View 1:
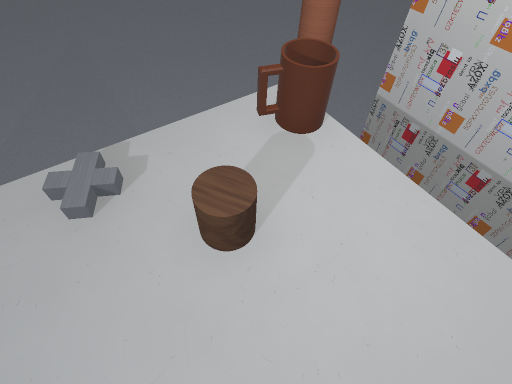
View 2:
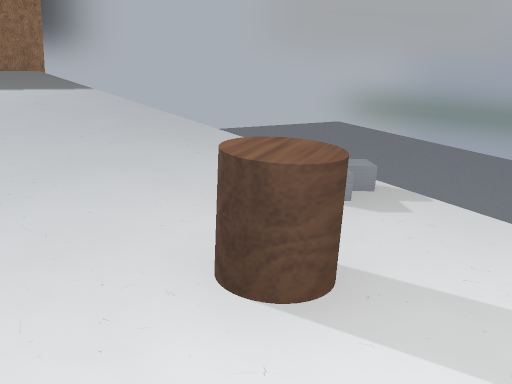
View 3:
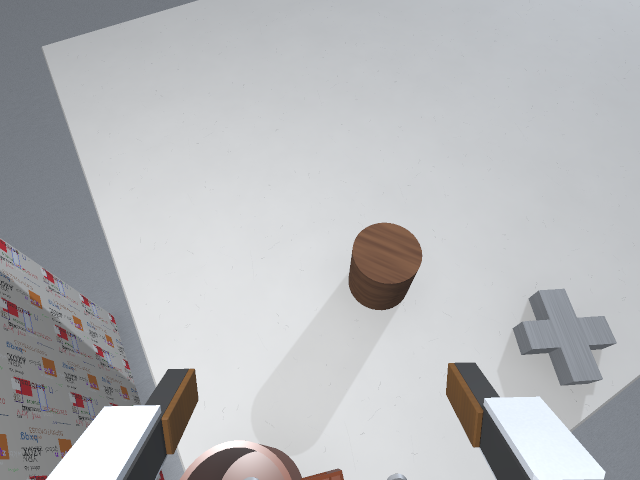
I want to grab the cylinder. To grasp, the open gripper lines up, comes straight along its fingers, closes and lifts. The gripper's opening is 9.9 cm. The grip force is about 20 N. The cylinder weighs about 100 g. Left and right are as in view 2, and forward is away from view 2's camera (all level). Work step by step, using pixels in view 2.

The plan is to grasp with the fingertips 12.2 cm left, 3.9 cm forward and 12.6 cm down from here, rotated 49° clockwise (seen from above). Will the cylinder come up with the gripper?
Open fingertips: (217, 177) and (358, 147)
Their height above the table: 5.8 cm
Way in: clear.
The fingers overlap it by 1.3 cm from their tips.
Width at the pads: 5.7 cm
Once gripped, the pads press on it about 15° from head-on.
Weight: about 100 g
Center of mass: (278, 213)
The pads can hold that.
Answer: Yes
